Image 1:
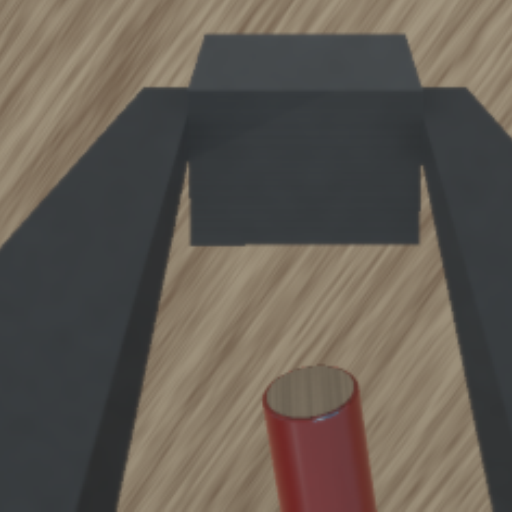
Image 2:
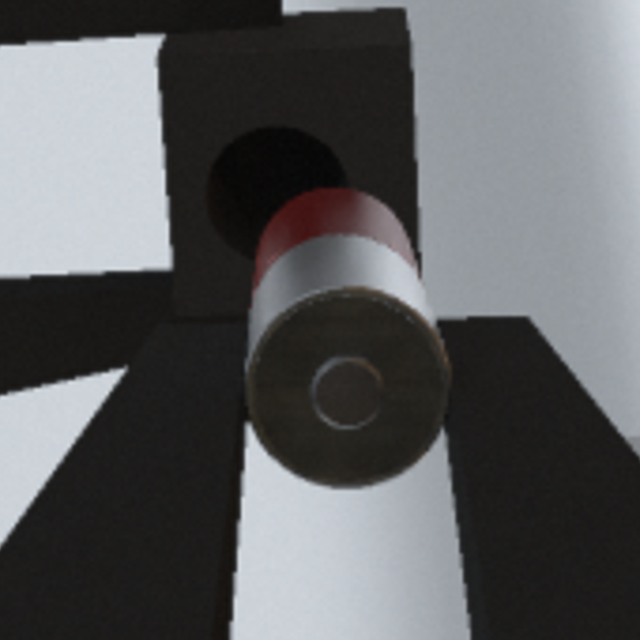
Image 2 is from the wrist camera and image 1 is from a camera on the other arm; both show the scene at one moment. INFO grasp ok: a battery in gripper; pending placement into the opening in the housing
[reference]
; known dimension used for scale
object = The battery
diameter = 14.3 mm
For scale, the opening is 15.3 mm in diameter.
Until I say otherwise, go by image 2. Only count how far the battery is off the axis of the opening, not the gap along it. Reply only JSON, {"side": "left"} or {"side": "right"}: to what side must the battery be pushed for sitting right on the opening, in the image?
{"side": "left"}
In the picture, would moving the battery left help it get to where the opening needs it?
Yes
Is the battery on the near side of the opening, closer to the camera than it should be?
Yes
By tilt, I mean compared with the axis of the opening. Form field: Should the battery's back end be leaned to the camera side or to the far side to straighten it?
The back end should be leaned 8° to the far side.
